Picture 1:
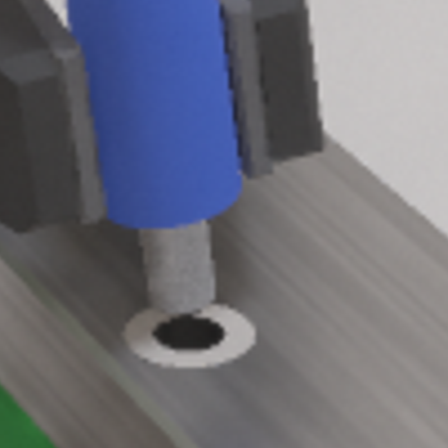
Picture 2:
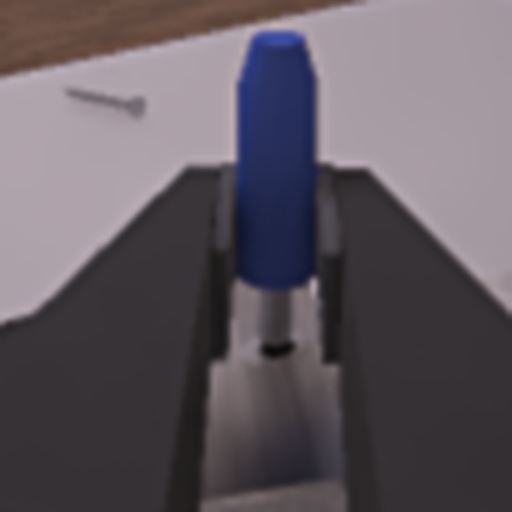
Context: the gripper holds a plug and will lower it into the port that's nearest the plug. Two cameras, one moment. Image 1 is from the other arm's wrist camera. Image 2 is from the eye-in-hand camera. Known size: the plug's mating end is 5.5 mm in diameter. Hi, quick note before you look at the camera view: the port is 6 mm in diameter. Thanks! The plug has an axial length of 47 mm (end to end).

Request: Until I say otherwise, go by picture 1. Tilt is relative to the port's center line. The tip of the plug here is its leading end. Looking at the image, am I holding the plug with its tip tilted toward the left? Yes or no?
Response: No
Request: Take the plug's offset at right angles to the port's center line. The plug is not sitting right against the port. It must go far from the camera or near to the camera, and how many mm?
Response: Near to the camera, by 1.2 mm.
